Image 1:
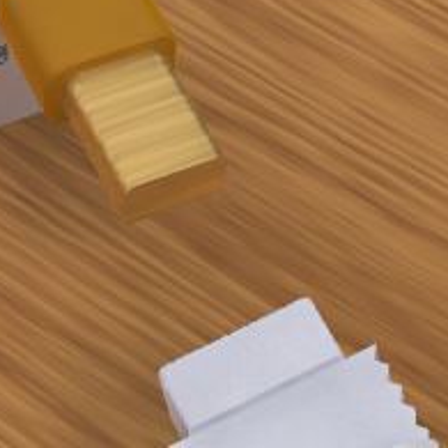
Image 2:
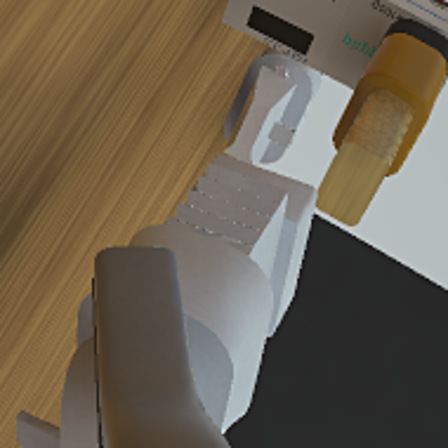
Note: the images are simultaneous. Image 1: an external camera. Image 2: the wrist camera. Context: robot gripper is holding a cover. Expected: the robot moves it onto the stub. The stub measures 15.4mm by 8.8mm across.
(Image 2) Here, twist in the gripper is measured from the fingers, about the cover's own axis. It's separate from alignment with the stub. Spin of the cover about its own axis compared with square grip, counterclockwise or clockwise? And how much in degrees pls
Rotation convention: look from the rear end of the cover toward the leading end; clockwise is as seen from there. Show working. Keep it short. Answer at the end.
Across its leading end, its midline runs from (208, 211) to (305, 247)
Square in the fingers, that would run from (208, 211) to (305, 247)
So it's rolled about 0°
Final answer: 0 degrees
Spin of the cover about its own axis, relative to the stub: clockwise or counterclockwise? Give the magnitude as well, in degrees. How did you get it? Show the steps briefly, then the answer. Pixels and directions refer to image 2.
Across its leading end, its midline runs from (208, 211) to (305, 247)
Matched to the stub, that would run from (210, 203) to (302, 254)
So it's rolled about 12° counterclockwise
Final answer: counterclockwise, 12 degrees
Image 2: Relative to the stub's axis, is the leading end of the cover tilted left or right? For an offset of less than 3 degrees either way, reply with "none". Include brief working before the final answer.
Leading end at (256, 229)
20 mm back along its center line: (203, 311)
If it were straight, that would be at (203, 311)
The difference has a component of 0.0 px left
At about 7.46 px/mm, that's 0.0 / 7.46 = 0.0 mm
Its rear end leans asin(0.0 / 20) = 0° that way
Final answer: none
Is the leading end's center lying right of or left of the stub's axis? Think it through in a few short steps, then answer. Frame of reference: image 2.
Leading end at (256, 229), stub at (349, 185)
Gap along the axis ≈ 21.8 mm
Pushed straight on, it lands at (301, 156)
Its miss has a component of 55.9 px left
Scale that way ≈ 6.04 px/mm
Offset = 55.9 / 6.04 = 9.3 mm
Final answer: left
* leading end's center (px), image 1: (238, 357)
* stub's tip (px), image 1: (175, 190)
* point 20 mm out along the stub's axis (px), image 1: (241, 308)
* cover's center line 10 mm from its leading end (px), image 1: (273, 420)
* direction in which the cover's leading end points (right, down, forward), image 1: [-0.39, -0.67, 0.63]
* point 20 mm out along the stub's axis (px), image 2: (313, 254)
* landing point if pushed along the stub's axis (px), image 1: (168, 229)
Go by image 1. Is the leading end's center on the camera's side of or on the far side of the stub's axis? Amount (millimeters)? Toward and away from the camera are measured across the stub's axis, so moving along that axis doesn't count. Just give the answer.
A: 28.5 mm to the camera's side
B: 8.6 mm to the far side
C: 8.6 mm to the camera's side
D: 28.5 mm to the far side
B
